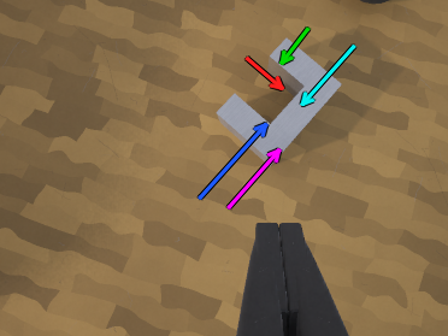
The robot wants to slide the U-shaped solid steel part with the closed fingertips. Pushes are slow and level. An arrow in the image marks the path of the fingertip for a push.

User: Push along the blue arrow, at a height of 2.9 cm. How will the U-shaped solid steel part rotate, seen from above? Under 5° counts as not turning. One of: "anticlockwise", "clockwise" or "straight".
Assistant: straight
